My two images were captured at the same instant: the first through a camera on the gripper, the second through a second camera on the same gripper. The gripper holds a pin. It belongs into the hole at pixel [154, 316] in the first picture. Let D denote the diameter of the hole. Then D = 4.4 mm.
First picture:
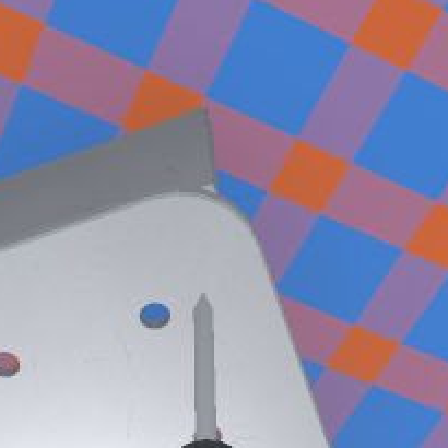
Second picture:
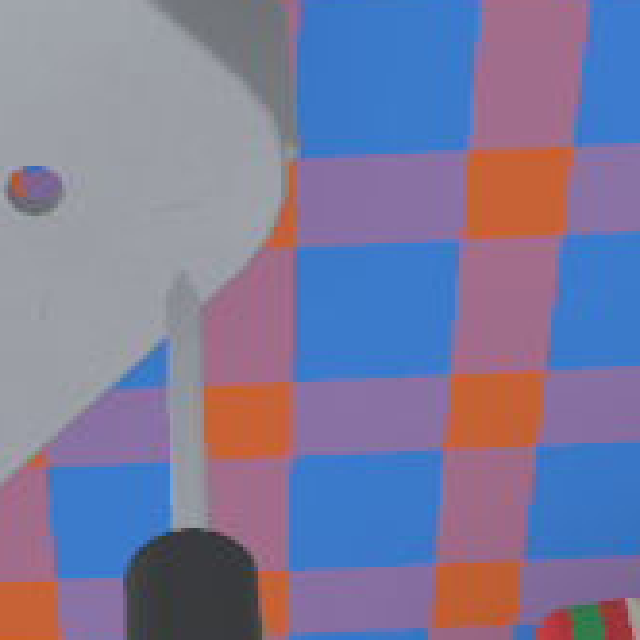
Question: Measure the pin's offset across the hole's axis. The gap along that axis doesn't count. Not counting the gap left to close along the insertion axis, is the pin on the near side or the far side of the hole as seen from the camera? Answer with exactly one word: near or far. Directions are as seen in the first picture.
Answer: near
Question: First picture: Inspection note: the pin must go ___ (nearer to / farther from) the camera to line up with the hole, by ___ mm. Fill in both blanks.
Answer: Farther from, 9 mm
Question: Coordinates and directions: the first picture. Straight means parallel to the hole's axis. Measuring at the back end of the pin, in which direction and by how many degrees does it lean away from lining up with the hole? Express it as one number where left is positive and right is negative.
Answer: +2°
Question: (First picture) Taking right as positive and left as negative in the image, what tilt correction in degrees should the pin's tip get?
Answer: -2°
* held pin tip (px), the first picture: [203, 294]
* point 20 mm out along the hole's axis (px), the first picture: [157, 404]
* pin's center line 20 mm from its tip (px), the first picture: [205, 387]
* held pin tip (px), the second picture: [181, 271]
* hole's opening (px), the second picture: [34, 190]
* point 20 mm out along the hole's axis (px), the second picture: [32, 351]
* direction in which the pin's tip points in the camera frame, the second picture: [0.00, -0.75, 0.66]
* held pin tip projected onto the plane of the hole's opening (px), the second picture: [178, 203]
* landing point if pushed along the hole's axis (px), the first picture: [200, 257]
